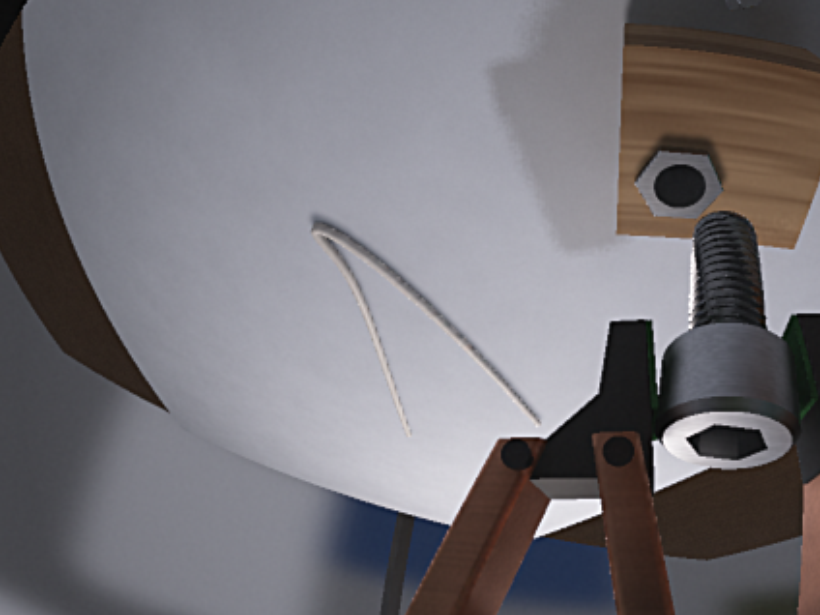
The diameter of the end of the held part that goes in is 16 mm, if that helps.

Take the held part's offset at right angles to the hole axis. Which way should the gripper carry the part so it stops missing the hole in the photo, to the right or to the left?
It should carry it to the left.
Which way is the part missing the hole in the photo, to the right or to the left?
It's missing it to the right.
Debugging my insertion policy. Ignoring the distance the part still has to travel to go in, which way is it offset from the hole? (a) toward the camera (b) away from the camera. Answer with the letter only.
a
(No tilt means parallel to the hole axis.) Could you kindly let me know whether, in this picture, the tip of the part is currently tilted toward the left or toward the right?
The tip is tilted toward the right.
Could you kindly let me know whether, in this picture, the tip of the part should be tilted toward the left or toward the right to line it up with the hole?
The tip should be tilted toward the left.
